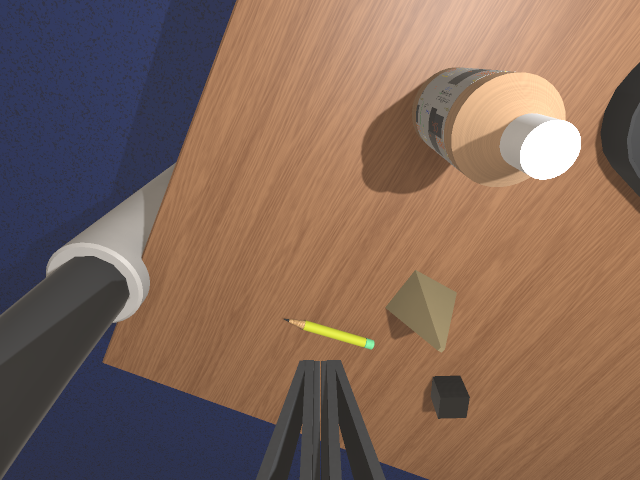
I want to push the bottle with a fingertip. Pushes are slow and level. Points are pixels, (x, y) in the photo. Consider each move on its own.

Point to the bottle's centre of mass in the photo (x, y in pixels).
[479, 121]

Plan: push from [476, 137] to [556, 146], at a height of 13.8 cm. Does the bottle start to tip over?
Yes

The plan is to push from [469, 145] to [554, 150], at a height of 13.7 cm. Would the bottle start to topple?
Yes.
